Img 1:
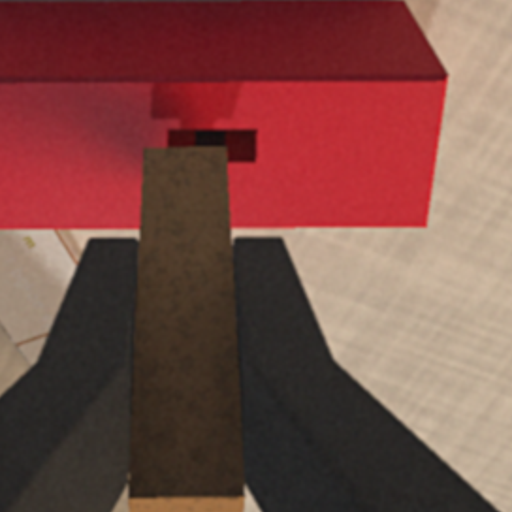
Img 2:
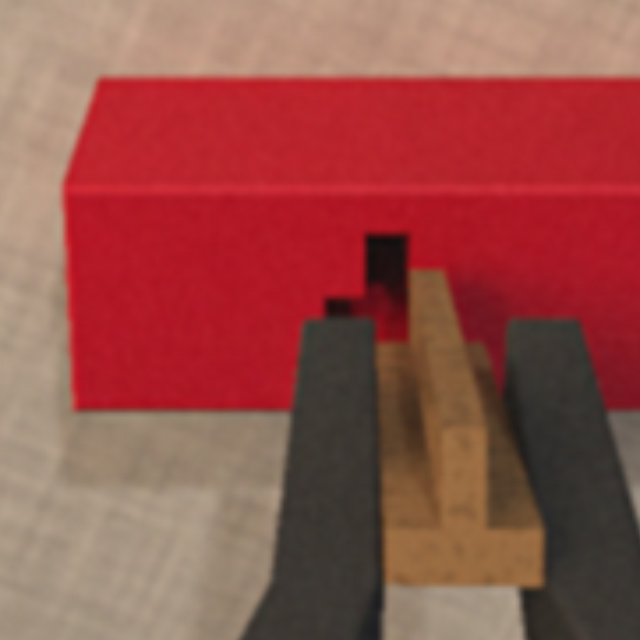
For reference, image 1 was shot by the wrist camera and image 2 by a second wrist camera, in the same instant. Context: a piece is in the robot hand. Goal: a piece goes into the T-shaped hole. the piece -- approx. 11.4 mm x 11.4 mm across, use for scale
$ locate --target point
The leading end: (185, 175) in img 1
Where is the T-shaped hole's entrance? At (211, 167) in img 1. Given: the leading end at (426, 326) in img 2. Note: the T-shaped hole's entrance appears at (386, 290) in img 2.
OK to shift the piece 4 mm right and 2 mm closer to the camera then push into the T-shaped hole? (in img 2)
No. That move goes the wrong way. Swing the piece's tail end 15 degrees farther from the camera, pivoting on its leading end. Shift the piece 4 mm left and 2 mm closer to the camera. Then push it straight in.

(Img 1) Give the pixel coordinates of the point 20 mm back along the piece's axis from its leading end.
(185, 296)

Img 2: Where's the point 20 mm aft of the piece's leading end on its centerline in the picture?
(439, 389)

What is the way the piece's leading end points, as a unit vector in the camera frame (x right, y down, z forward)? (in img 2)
[0.00, -0.02, 1.00]

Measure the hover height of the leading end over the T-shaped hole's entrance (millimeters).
4

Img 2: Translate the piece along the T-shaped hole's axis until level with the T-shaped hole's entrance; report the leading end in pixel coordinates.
(424, 303)

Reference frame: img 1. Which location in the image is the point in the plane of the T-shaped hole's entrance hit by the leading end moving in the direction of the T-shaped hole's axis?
(185, 158)
